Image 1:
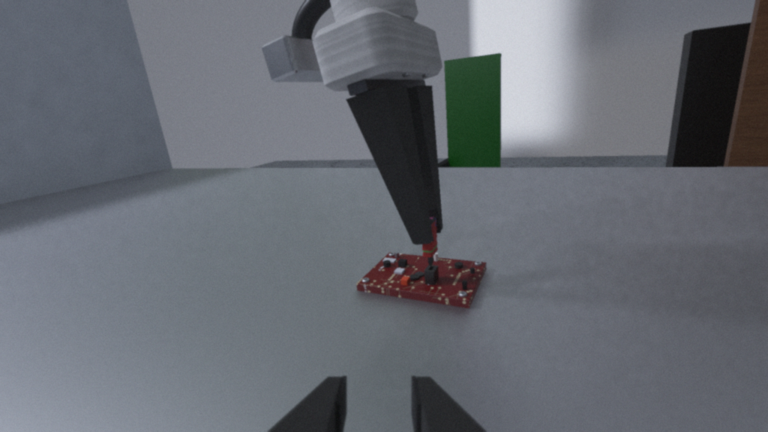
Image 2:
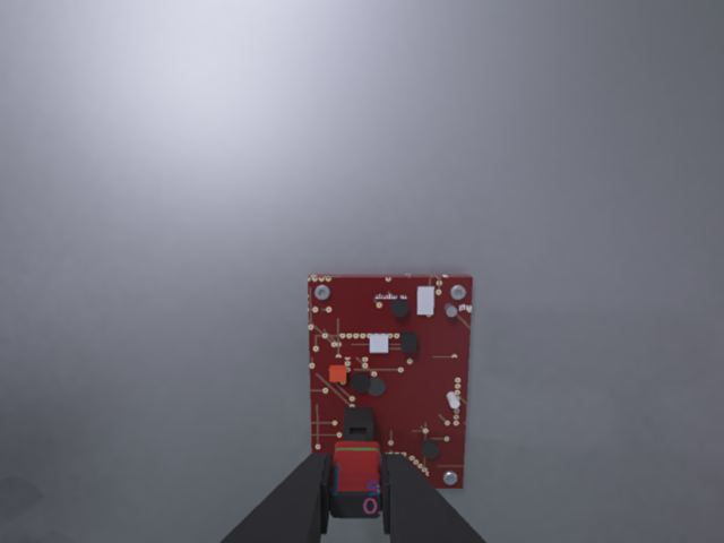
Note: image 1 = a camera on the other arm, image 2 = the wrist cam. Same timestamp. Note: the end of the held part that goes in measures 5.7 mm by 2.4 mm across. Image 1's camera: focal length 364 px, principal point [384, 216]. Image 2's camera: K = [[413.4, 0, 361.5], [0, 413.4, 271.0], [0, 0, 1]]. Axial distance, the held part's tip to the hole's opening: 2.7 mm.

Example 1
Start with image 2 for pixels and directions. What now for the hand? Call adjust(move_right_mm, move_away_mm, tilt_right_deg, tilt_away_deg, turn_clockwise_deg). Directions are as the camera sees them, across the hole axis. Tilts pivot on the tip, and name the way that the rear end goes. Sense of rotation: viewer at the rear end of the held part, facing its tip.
adjust(0.0, -0.1, 1, 0, 0)

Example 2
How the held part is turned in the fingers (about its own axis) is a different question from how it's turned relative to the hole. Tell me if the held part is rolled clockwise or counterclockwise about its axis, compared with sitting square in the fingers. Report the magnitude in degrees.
0°
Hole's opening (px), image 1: [431, 268]
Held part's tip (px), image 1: [431, 264]
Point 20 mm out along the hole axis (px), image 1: [429, 242]
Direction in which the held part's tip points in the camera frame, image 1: [0.10, 0.95, 0.31]
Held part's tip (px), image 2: [357, 435]
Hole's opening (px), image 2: [358, 430]
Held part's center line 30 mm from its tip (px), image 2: [355, 495]
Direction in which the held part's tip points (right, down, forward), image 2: [0.01, -0.17, 0.99]
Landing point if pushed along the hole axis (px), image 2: [357, 431]
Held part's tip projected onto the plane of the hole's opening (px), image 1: [431, 268]
